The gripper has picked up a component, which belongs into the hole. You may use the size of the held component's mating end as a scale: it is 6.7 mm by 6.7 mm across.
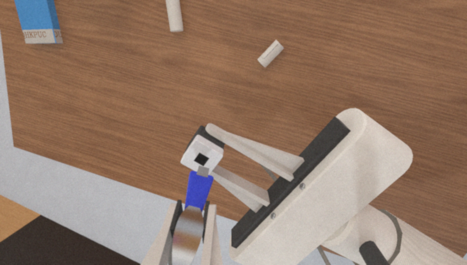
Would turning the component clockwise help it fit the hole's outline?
Yes.

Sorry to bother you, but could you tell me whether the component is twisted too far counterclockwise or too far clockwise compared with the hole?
Counterclockwise

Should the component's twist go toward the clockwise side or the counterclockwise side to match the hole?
clockwise

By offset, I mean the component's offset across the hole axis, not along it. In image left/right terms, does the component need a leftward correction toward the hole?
Yes

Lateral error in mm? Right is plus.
2.7 mm

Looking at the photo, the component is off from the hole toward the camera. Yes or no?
No

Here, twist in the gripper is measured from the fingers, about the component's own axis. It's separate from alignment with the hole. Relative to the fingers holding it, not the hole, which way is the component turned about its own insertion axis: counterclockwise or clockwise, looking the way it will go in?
Clockwise

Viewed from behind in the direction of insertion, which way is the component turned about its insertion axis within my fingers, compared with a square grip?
Clockwise
